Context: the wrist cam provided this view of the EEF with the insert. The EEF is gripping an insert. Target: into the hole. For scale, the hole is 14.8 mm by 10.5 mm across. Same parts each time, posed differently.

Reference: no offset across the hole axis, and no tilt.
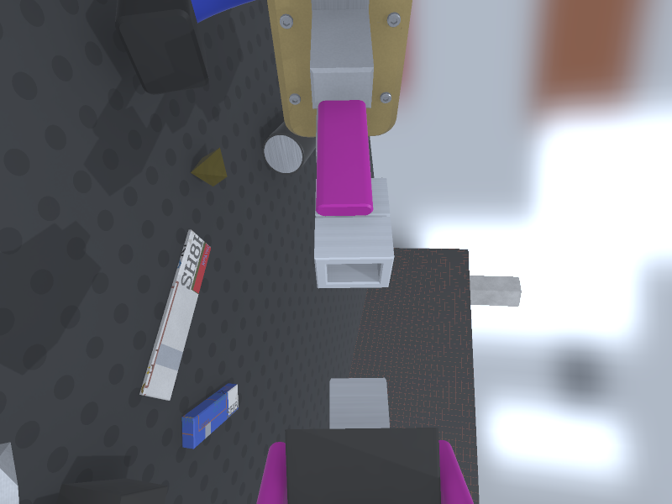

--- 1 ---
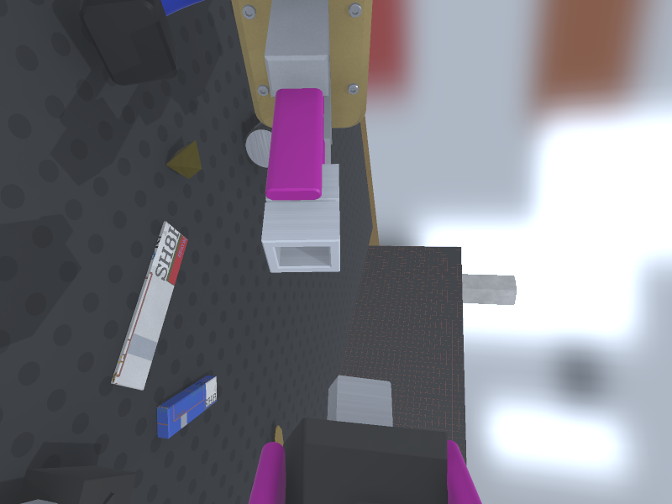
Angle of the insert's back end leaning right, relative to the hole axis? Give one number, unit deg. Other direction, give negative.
-2
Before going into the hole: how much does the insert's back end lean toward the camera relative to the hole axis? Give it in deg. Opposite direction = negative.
3
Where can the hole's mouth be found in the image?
(303, 257)

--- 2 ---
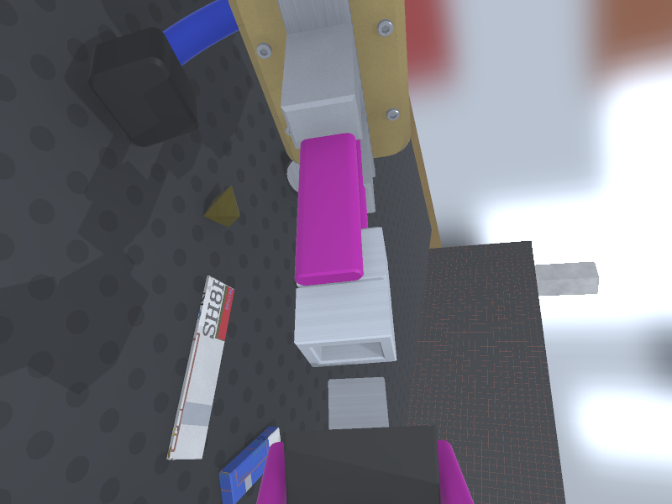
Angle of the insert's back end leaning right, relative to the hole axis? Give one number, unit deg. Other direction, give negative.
1
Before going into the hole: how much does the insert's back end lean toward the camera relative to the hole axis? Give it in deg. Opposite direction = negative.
0
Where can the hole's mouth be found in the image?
(348, 353)

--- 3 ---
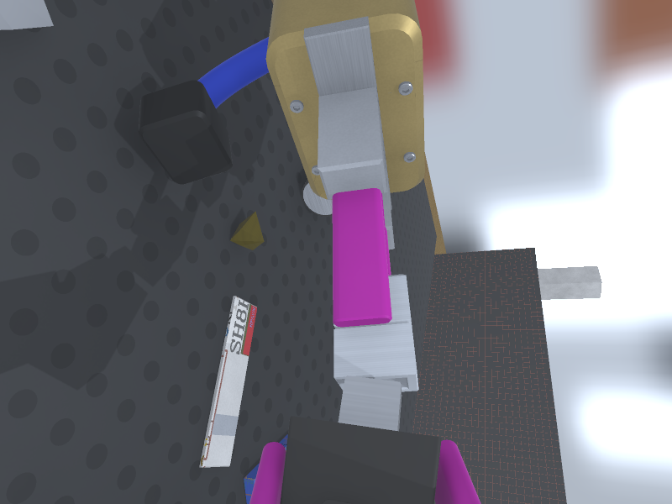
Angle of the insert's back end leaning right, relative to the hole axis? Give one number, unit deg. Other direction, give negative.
-10
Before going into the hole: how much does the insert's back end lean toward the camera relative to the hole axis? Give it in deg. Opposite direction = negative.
2
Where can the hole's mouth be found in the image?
(378, 385)

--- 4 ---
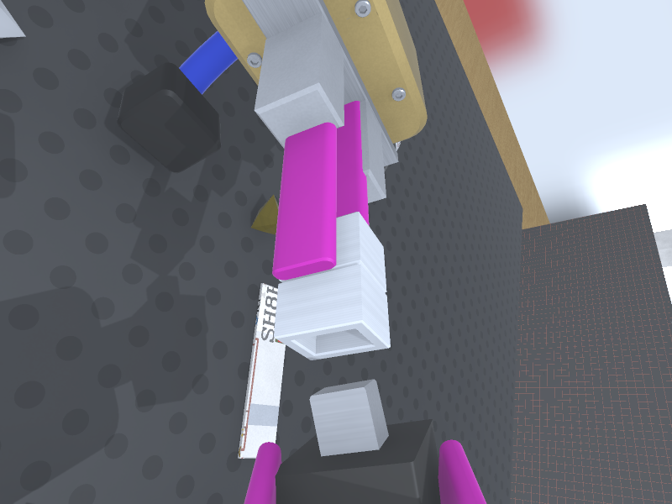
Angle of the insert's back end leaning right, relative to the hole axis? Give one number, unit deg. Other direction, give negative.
12
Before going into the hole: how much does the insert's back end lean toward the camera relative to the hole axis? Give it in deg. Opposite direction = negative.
-24
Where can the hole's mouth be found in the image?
(333, 343)

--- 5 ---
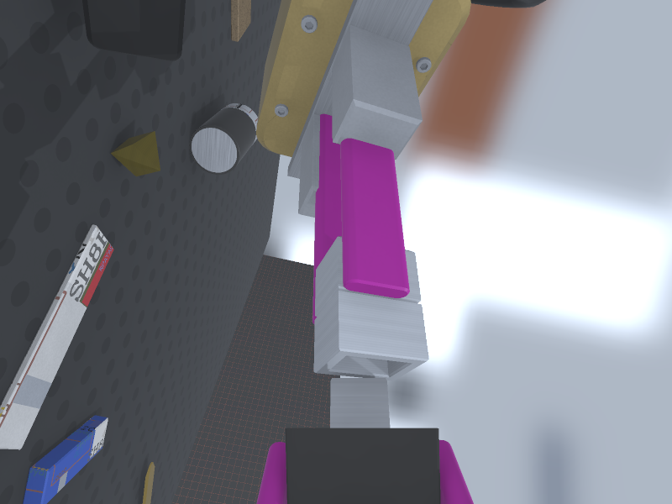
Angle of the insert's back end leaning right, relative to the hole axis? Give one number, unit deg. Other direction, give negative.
-1
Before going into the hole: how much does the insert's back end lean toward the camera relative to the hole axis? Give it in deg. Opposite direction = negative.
0
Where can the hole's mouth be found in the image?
(369, 367)

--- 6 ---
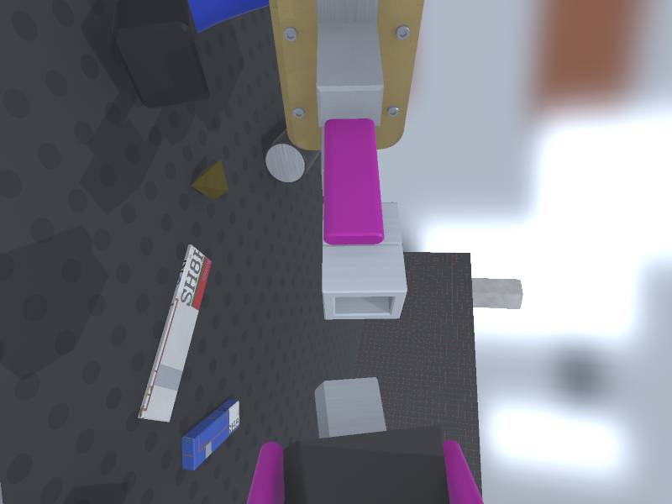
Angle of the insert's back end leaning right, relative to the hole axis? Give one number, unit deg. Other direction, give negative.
7
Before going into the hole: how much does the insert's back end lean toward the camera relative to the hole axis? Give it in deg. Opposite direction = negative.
-4
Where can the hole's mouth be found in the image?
(363, 306)

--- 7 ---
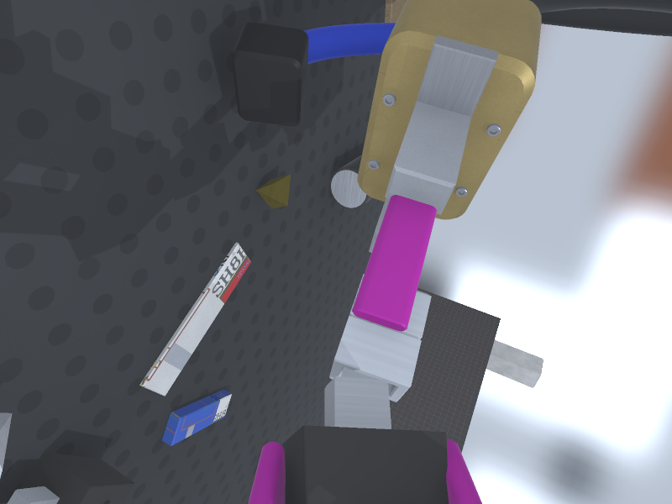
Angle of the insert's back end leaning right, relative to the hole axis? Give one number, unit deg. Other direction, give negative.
19
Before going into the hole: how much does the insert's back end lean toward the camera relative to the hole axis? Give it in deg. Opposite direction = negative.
-1
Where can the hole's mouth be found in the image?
(367, 382)
